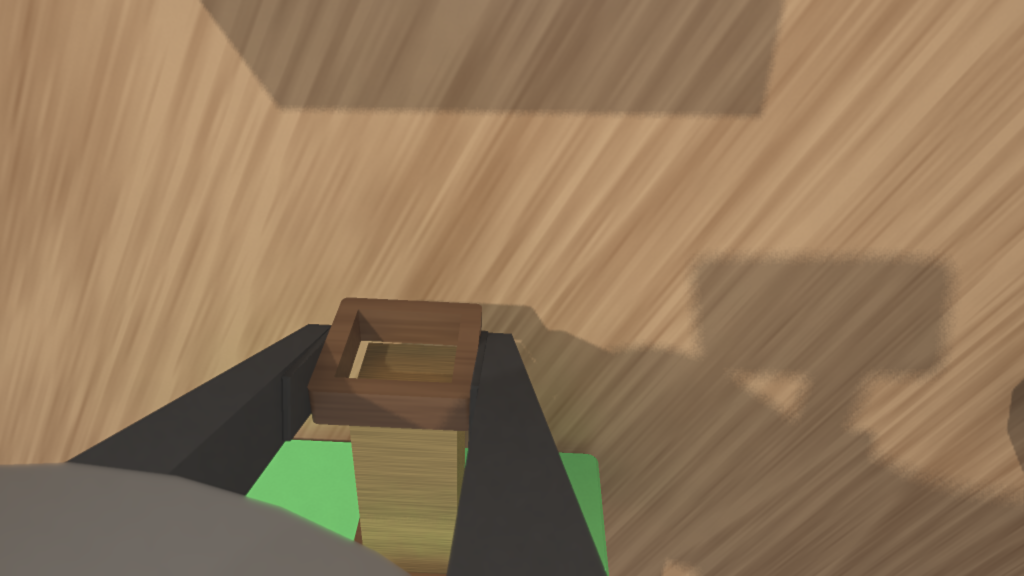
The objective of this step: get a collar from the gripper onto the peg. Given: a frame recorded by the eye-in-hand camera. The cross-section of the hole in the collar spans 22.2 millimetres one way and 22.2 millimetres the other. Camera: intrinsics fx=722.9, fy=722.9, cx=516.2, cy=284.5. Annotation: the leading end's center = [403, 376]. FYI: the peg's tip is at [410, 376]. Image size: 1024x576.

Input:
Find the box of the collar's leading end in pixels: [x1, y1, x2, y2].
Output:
[310, 328, 481, 432]
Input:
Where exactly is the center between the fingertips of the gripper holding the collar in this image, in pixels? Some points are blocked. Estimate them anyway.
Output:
[410, 352]
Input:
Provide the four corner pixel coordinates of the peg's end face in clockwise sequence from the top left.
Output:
[368, 342], [465, 347], [456, 415], [347, 410]
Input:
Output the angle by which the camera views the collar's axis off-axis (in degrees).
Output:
49
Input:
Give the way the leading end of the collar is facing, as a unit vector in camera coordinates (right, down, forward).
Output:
[-0.04, 0.83, 0.55]
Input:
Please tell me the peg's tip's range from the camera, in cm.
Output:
15.5 cm
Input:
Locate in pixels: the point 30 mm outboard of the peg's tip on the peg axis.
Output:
[404, 254]
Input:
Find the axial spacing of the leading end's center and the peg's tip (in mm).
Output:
2
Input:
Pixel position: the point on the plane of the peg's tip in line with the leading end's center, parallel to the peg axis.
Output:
[404, 381]
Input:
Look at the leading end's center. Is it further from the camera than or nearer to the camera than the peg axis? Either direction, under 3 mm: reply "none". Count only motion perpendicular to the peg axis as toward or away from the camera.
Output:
none
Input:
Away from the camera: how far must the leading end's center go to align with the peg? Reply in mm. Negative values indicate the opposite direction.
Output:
1
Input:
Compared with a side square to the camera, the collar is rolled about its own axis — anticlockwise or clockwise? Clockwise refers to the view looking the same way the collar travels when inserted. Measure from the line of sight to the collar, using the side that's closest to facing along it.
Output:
clockwise
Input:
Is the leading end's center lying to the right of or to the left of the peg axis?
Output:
left
